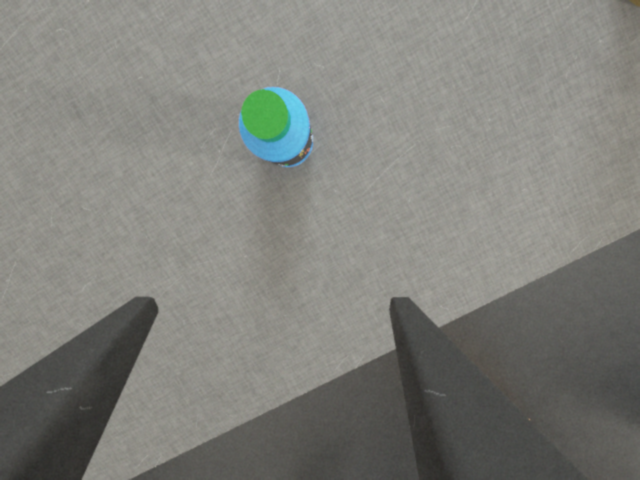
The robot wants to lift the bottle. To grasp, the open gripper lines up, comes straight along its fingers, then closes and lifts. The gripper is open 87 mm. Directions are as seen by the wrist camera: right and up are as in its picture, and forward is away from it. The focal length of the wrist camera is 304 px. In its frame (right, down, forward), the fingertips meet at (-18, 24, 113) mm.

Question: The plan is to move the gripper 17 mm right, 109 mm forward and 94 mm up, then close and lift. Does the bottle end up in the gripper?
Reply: No

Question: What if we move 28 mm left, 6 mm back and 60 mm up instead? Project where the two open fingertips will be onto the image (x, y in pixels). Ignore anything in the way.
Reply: (68, 139) and (312, 136)

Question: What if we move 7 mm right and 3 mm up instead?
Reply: (175, 294) and (409, 294)

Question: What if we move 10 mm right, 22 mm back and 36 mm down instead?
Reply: (151, 435) and (440, 438)

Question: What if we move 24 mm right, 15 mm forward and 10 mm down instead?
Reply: (231, 319) and (438, 319)

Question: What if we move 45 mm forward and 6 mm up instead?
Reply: (202, 274) and (370, 274)

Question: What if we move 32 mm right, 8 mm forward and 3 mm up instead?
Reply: (247, 292) and (465, 292)

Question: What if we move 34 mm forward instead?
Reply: (194, 288) and (373, 288)

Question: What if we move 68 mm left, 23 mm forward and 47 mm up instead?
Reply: (32, 187) and (224, 186)
